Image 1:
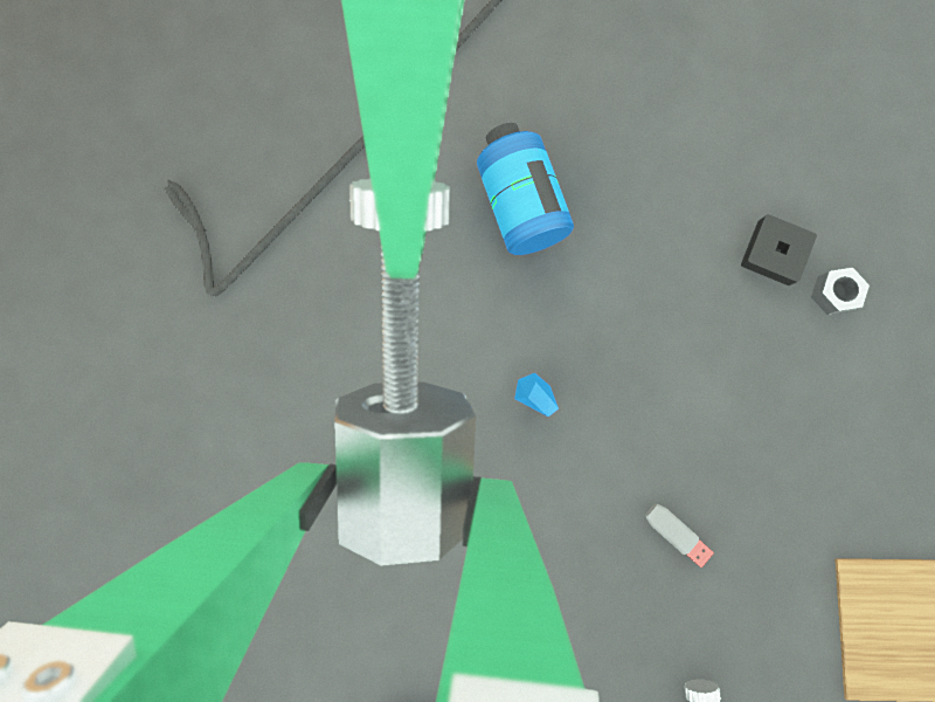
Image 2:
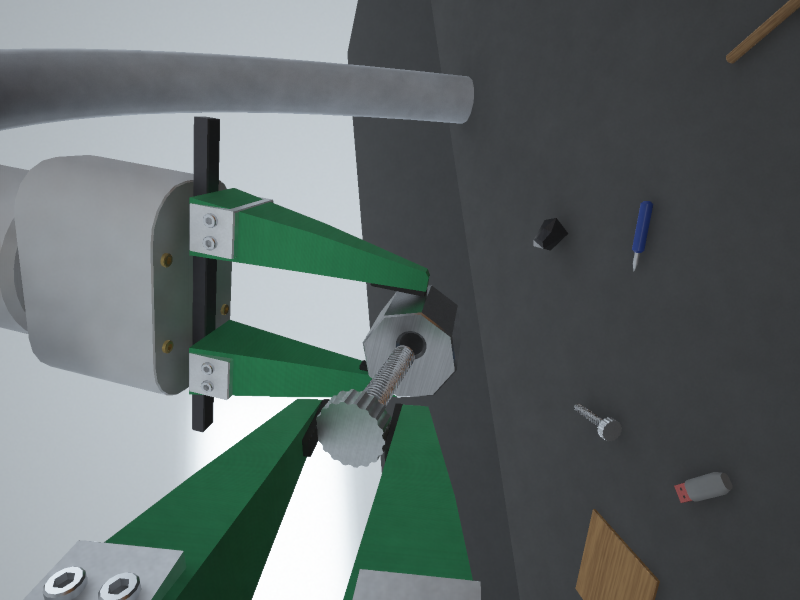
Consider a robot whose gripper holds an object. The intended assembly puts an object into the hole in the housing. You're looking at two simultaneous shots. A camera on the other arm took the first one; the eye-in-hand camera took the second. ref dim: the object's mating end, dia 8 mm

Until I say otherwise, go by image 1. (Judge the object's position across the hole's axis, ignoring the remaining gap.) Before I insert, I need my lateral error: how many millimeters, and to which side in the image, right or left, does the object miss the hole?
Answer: 3 mm, right

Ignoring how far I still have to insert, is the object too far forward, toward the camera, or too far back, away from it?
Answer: It's too far forward.

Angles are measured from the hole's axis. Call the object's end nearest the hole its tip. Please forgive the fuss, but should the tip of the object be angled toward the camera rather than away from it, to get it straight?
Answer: Yes

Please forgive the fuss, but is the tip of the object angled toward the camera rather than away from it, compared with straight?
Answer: No
